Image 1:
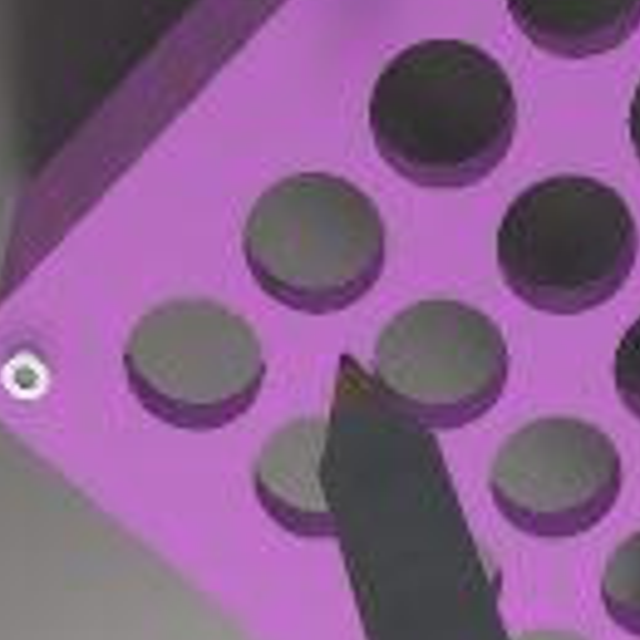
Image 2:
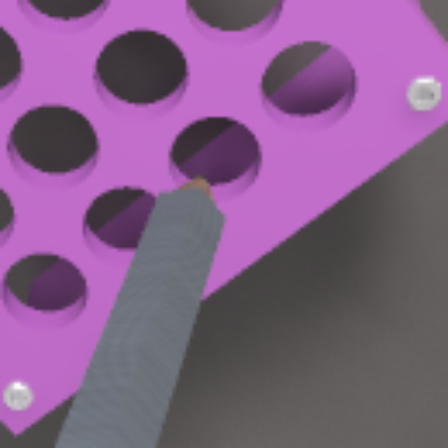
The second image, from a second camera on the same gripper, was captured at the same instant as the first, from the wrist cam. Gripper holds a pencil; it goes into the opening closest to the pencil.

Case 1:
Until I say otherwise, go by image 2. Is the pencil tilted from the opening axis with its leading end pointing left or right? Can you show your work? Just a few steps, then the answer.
Leading end at [202, 178]
50 mm back along its center line: [144, 337]
If it were straight, that would be at [204, 372]
The difference has a component of 59.0 px left
At about 9.32 px/mm, that's 59.0 / 9.32 = 6.3 mm
Its rear end leans asin(6.3 / 50) = 7° that way, so its leading end points right
So: right

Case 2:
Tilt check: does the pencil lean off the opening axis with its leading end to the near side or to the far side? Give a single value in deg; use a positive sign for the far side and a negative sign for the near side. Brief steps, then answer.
Leading end at [202, 178]
50 mm back along its center line: [144, 337]
If it were straight, that would be at [204, 372]
The difference has a component of 33.9 px to the near side
At about 8.09 px/mm, that's 33.9 / 8.09 = 4.2 mm
Its rear end leans asin(4.2 / 50) = 5° that way, so its leading end points to the far side
So: 5

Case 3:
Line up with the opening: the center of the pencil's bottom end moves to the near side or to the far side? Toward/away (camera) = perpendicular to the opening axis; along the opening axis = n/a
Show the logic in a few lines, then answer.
Image 2: leading end at [202, 178], opening at [214, 160]
Image 1: leading end at [345, 357], opening at [315, 244]
Let g be the gap along the axis, d the offset away from image 2's camera, and s the offset to the right in image 2
s ≈ -1.8 mm
In image 2 it looks 2.2 mm out along the axis: 0.4 g + 0.92 d + 0.01 s = 2.2
In image 1 it looks 9.2 mm out along the axis: 0.37 g - 0.92 d + 0.11 s = 9.2
Solving: g = 15.1 mm, d = -4.1 mm
So: far side
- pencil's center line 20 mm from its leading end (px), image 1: [384, 477]
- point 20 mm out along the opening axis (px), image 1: [318, 337]
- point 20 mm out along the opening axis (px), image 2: [216, 223]
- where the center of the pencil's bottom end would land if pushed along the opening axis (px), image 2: [201, 132]
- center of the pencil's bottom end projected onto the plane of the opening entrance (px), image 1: [341, 287]
